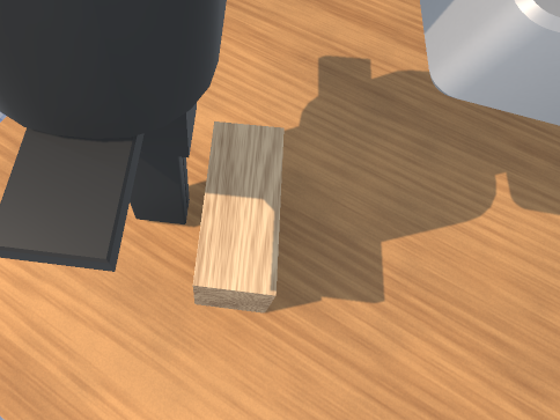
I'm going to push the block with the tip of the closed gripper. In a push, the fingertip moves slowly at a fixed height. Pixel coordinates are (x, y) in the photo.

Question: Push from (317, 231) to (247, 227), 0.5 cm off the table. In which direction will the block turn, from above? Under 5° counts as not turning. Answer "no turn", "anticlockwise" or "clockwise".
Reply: no turn

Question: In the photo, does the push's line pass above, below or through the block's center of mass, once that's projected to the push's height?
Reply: Through it

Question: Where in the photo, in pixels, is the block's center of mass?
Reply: (239, 216)
